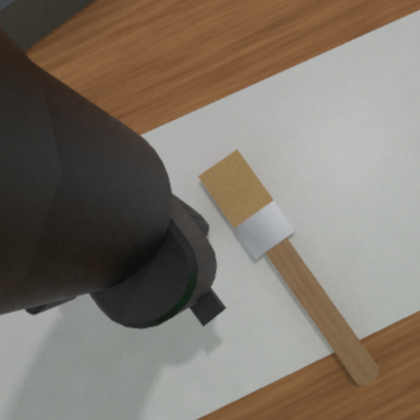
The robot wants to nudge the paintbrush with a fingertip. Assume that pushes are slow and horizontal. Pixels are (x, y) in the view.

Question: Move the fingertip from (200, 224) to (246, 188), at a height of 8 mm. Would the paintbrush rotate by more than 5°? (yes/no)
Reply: yes
